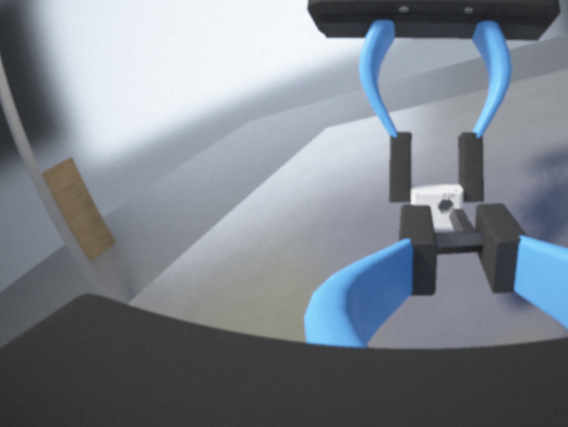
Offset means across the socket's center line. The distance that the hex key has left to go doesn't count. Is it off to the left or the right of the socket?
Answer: right
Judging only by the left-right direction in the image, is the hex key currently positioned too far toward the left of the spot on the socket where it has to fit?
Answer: No
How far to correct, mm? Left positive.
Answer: 2.6 mm
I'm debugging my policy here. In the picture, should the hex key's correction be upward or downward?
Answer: Downward
